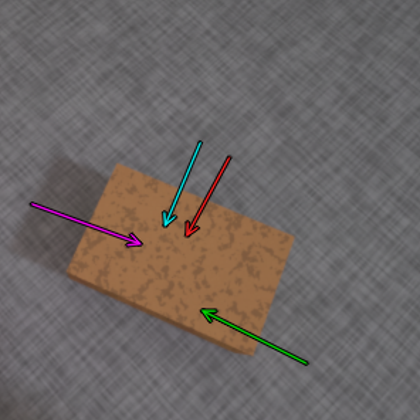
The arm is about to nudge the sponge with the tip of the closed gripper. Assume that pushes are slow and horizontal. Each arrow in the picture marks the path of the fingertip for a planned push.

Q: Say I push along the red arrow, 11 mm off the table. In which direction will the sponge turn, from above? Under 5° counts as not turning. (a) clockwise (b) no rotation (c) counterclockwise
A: b
